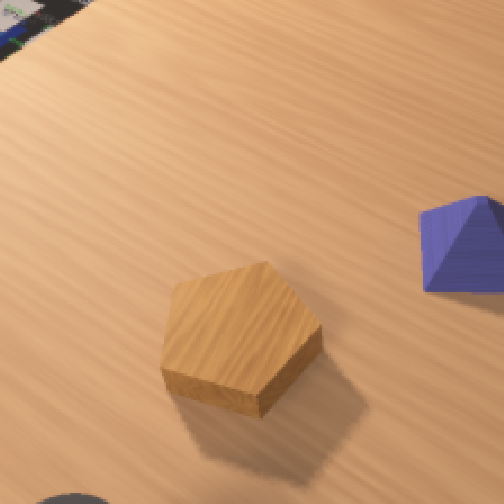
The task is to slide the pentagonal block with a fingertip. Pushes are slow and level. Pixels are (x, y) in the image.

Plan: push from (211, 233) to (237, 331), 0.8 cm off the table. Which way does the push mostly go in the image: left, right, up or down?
down

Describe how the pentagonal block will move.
It slides along with almost no turn.
